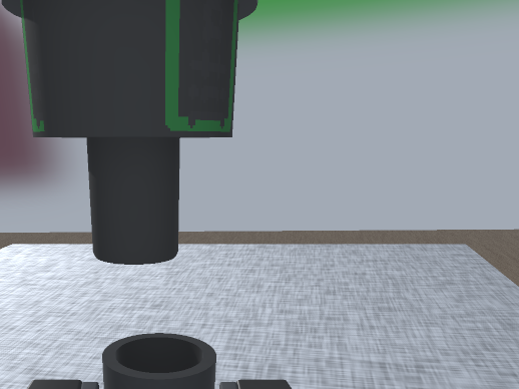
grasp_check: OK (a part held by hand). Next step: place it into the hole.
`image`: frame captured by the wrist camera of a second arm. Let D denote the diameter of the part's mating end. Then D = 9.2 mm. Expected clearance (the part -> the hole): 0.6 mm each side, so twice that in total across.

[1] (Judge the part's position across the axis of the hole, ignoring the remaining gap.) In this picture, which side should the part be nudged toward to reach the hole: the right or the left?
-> It should be nudged toward the right.
